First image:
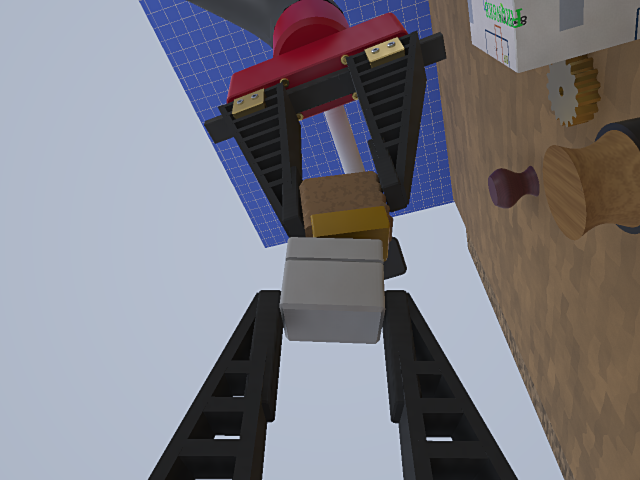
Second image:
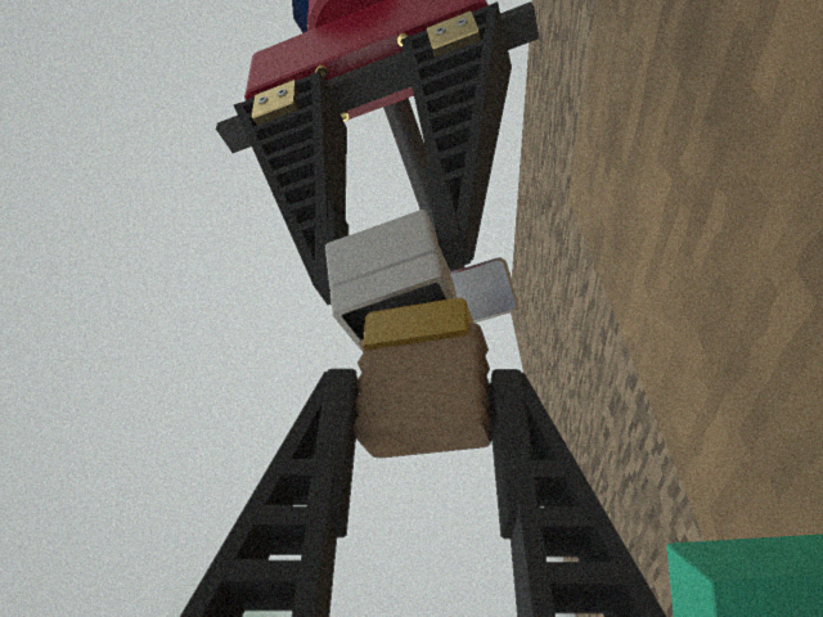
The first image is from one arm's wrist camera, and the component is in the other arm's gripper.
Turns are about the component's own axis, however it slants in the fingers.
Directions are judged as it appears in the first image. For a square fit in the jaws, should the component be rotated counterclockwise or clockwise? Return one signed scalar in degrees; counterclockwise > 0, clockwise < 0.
16
